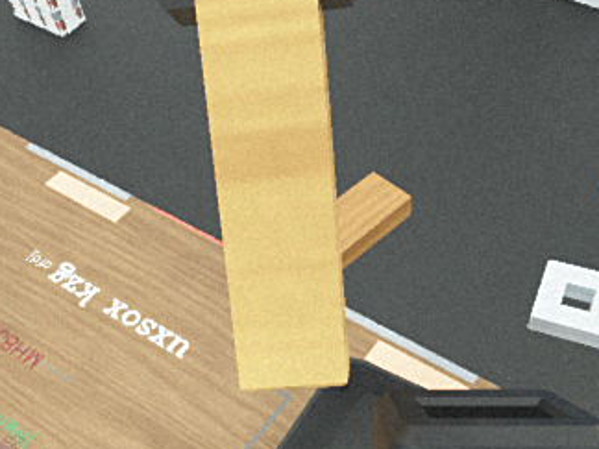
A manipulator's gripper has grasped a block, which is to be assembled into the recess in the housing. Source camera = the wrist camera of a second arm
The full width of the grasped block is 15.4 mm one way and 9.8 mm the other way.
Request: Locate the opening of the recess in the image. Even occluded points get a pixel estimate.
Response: (488, 407)
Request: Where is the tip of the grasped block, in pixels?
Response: (297, 381)
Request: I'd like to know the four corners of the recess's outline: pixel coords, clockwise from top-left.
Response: (421, 398), (536, 398), (563, 416), (434, 416)
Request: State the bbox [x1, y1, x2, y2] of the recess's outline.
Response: [421, 398, 563, 416]
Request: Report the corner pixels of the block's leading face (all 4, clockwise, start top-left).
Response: (255, 377), (346, 371), (343, 385), (245, 391)
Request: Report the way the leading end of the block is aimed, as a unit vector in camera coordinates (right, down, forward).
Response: [0.09, 0.96, 0.26]
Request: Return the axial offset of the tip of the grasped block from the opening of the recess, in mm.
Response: 3.6 mm
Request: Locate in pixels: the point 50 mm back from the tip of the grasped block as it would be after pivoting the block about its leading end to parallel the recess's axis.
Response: (295, 17)
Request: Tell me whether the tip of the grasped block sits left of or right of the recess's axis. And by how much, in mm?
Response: Left, 28.4 mm
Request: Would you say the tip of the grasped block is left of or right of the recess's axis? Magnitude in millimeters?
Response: Left, 28.4 mm
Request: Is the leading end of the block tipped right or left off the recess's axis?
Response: Right
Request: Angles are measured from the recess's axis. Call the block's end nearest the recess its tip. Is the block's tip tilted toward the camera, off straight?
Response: No.
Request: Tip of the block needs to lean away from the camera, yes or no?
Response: No
